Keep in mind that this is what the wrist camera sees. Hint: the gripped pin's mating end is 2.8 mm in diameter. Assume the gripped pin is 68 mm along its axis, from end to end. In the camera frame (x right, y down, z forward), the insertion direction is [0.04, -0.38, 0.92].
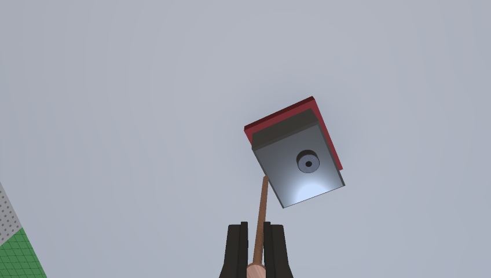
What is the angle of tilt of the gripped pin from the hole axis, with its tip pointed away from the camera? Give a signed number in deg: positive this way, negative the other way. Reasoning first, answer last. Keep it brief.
Tip at [266, 175]
50 mm back along its center line: [260, 234]
If it were straight, that would be at [269, 246]
The difference has a component of 12.4 px towards the camera
At about 2.28 px/mm, that's 12.4 / 2.28 = 5.4 mm
Its rear end leans asin(5.4 / 50) = 6° that way, so its tip points away from the camera
=> 6
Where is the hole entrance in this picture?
[308, 164]
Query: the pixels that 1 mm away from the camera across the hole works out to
1.6
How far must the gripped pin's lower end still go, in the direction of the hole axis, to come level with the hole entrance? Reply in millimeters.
11.9 mm
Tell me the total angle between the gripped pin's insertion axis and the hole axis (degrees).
7°
